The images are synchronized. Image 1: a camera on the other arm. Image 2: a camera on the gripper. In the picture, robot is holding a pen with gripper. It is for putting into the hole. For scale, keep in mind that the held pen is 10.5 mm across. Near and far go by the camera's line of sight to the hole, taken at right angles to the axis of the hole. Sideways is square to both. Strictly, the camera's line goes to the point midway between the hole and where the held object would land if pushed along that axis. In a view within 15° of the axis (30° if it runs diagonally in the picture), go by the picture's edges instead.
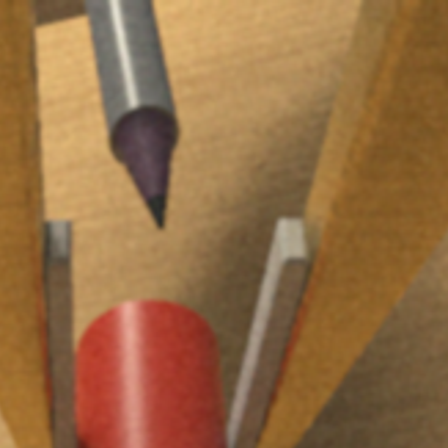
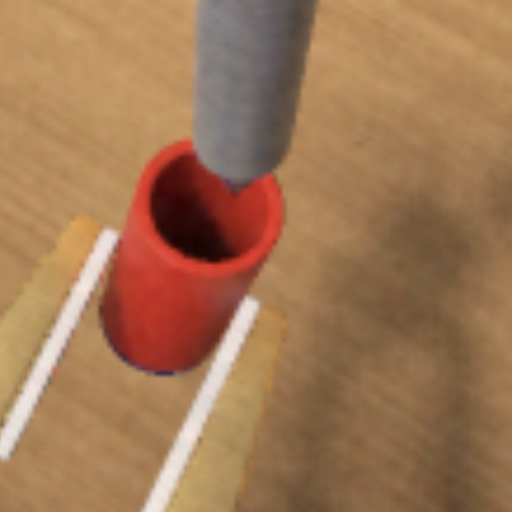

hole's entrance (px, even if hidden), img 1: [146, 355]
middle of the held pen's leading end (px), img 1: [161, 226]
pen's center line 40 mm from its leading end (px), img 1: [124, 35]
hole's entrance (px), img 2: [210, 204]
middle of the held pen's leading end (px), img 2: [235, 191]
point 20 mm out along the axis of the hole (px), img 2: [239, 138]
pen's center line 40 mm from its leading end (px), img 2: [252, 39]
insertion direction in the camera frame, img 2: [-0.13, 0.38, 0.92]
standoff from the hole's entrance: 18.6 mm
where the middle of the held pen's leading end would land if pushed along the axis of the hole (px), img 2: [208, 248]
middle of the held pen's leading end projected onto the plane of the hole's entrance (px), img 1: [166, 322]
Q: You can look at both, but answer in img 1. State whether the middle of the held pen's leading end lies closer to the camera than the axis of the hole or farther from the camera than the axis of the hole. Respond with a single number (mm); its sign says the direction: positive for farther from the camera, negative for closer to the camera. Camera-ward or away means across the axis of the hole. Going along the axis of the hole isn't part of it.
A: -5.4
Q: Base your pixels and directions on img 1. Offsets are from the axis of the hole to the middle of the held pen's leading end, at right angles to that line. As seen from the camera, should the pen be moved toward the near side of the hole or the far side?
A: far
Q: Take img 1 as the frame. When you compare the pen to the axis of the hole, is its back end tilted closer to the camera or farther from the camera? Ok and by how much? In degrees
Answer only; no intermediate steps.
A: closer, 6 deg
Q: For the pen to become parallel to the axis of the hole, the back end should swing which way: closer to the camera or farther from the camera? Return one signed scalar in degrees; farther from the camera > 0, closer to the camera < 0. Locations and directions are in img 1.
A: 6
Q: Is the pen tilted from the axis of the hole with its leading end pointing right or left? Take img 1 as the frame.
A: right
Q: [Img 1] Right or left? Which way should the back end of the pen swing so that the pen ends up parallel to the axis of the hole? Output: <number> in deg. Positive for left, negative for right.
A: -6
